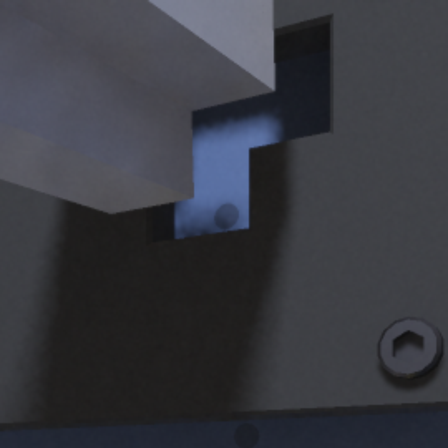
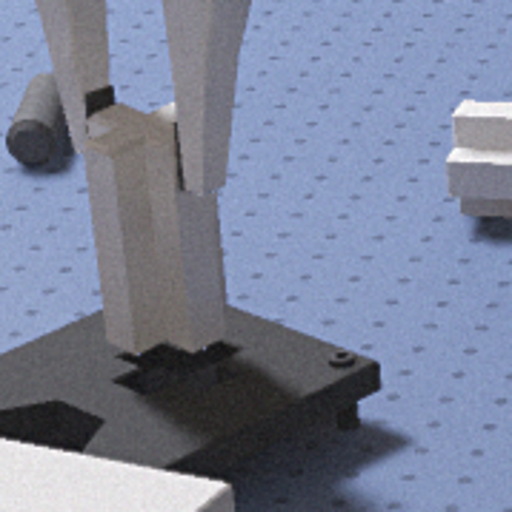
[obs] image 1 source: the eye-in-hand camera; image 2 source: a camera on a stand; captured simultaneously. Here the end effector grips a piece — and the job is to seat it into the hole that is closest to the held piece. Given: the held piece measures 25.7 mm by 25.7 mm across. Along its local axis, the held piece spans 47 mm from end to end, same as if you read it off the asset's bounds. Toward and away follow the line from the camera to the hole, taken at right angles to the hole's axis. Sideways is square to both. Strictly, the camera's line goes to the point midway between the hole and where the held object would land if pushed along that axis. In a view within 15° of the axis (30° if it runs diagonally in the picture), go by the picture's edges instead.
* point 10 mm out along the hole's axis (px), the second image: (173, 321)

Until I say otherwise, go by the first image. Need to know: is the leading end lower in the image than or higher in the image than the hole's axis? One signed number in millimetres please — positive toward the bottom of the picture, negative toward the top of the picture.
+0.7

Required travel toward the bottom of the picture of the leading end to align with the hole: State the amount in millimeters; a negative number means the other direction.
-0.7
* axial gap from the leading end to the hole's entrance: 8.5 mm
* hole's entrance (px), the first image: (197, 105)

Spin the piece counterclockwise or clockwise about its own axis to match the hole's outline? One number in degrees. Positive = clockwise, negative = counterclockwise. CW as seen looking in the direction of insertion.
0.0
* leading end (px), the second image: (168, 329)
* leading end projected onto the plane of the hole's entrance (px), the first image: (186, 105)
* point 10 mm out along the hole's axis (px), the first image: (158, 71)
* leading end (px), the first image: (152, 77)
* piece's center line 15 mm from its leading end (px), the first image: (74, 32)
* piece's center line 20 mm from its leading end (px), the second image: (159, 245)

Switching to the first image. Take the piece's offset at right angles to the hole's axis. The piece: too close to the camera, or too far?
Too far

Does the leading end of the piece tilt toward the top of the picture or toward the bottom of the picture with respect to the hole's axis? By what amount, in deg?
4.6° up

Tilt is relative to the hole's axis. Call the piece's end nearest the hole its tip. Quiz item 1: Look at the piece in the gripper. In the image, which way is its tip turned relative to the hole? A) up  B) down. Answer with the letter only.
A
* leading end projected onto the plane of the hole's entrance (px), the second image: (173, 366)
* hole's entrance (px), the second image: (178, 364)

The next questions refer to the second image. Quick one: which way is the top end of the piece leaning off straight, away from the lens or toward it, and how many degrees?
Toward the lens, 4.8°
